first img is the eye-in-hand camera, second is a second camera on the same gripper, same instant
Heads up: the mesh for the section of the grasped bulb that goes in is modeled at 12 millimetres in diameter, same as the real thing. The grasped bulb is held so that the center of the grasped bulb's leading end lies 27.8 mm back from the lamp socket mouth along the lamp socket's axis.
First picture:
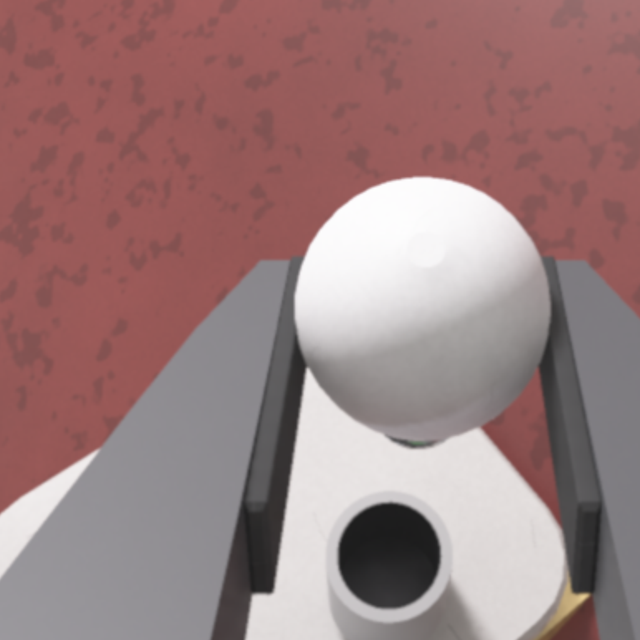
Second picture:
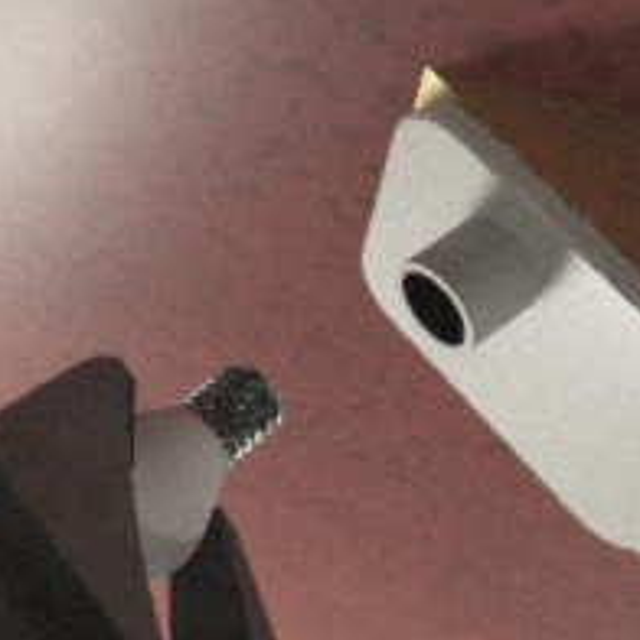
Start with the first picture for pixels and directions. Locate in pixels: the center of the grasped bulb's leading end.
(417, 400)

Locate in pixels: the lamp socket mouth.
(389, 553)

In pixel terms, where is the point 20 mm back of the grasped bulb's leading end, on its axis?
(421, 332)

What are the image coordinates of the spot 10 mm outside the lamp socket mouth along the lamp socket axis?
(390, 522)

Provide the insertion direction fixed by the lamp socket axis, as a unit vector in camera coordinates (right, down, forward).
[-0.04, 0.71, 0.71]

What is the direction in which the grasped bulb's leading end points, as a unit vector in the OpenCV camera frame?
[-0.02, 0.60, 0.80]

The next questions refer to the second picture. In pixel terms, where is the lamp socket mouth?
(433, 309)

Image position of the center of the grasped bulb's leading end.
(257, 390)

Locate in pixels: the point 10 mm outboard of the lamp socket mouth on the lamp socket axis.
(381, 346)

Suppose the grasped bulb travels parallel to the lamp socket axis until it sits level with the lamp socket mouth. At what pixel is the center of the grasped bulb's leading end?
(399, 290)

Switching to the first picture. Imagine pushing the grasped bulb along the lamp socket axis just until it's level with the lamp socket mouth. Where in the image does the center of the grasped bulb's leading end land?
(411, 499)

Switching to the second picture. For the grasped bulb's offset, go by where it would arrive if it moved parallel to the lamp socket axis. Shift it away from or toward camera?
Toward

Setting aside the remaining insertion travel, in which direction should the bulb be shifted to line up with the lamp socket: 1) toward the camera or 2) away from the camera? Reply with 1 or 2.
1

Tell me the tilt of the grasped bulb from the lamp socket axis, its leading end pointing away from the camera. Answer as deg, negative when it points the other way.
+7

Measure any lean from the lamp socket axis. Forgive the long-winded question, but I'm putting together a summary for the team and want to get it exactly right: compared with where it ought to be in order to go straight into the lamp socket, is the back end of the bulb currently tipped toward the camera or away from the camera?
Toward

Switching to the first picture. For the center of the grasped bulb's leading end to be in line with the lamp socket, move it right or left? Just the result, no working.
left
